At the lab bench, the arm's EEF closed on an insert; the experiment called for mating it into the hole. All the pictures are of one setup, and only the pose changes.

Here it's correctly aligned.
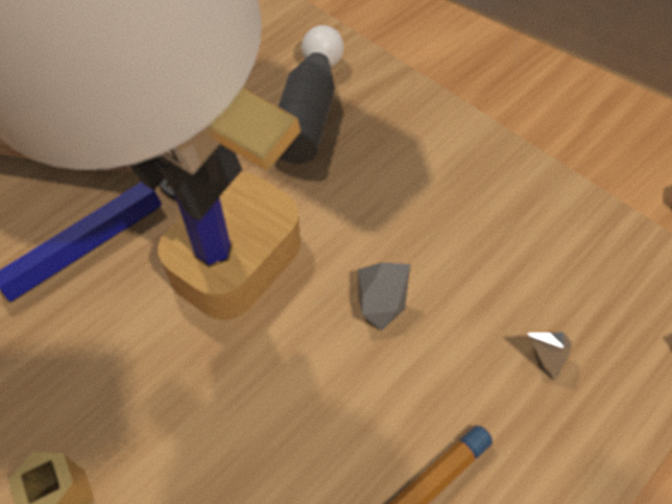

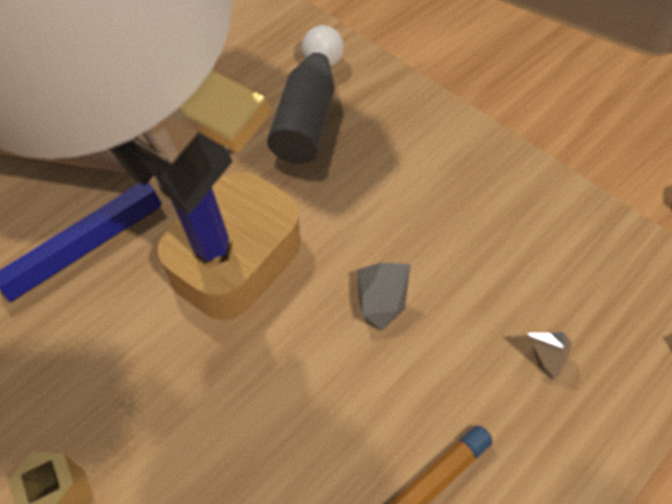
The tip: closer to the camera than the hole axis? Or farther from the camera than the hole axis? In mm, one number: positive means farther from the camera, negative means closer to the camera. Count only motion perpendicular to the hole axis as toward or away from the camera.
-0.1
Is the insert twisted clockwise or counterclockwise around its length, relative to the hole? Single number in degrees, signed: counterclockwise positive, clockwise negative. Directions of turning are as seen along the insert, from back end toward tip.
0
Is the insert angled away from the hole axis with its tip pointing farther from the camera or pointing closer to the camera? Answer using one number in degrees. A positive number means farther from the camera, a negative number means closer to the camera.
-2
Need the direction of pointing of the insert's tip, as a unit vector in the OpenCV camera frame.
[0.08, 0.54, 0.84]

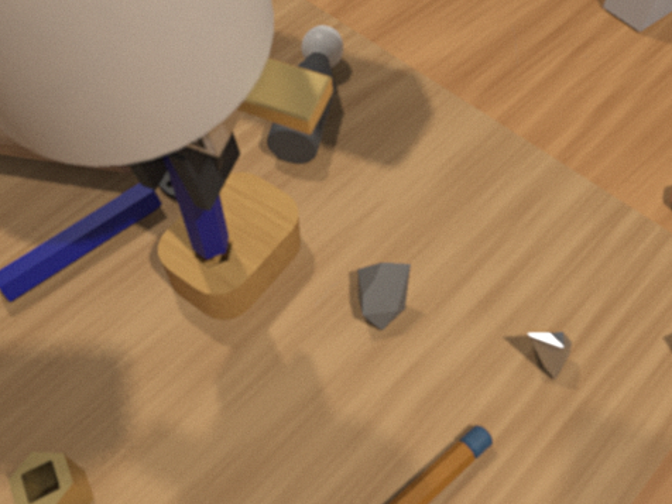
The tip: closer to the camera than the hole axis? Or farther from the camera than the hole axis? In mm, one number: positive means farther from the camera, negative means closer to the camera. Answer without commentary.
0.0
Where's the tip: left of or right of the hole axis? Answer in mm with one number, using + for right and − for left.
0.0
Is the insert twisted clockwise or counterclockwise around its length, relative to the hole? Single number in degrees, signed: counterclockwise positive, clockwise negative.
0
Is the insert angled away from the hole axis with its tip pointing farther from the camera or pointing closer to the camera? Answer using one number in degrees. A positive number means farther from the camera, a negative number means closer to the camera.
0
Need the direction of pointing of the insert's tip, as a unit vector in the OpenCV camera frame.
[0.02, 0.53, 0.85]
